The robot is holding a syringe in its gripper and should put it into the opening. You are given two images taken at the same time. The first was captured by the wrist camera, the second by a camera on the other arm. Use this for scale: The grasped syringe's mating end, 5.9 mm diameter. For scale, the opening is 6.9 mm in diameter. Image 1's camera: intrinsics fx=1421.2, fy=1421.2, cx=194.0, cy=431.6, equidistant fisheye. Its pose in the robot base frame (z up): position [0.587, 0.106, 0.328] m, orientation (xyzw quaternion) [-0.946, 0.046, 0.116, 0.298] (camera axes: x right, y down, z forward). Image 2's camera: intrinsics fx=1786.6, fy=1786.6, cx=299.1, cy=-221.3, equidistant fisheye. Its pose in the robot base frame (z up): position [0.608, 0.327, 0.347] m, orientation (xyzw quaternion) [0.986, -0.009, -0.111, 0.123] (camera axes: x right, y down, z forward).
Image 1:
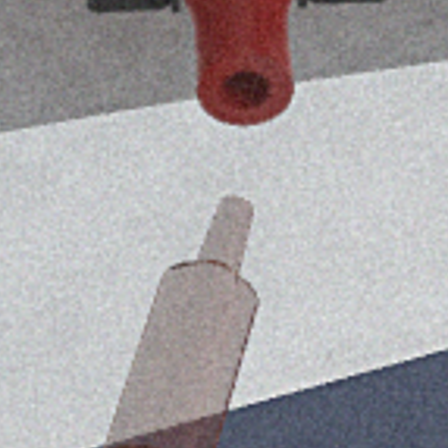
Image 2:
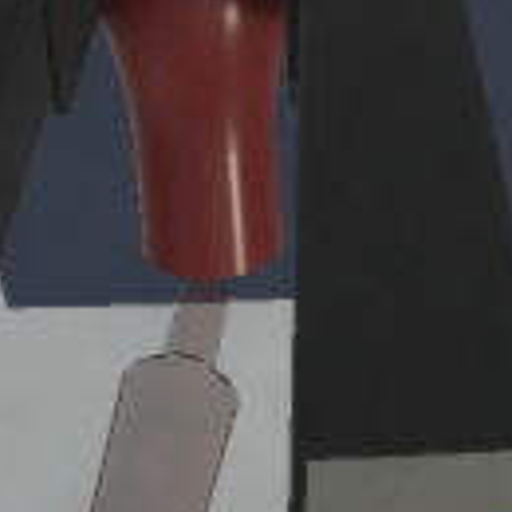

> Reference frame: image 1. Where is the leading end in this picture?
(236, 207)
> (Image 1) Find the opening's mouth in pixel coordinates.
(245, 90)
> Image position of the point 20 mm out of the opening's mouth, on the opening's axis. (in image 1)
(252, 199)
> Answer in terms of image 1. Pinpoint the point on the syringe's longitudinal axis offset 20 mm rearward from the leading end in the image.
(197, 329)
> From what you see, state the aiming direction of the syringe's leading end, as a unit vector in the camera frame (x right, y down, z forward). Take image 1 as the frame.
[0.26, -0.84, 0.48]
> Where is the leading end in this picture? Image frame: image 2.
(208, 285)
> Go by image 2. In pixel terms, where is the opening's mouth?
(213, 245)
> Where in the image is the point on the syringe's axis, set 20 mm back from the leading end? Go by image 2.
(169, 431)
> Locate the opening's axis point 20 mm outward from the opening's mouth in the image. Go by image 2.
(226, 420)
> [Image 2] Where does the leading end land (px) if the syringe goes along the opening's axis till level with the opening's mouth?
(201, 192)
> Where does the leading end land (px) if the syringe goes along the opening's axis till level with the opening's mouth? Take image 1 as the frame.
(233, 151)
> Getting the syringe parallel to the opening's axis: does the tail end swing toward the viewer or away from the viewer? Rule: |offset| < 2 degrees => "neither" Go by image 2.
toward
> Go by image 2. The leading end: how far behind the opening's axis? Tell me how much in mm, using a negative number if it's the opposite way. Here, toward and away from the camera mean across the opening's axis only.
11.1
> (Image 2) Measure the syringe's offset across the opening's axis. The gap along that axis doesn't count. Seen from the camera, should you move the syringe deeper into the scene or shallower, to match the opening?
Shallower
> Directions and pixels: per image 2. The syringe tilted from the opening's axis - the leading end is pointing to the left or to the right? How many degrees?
15.7 degrees right
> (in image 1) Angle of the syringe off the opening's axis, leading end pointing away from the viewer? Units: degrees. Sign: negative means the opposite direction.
-4.1
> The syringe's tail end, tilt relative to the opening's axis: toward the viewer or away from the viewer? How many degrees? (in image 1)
4.1 degrees away
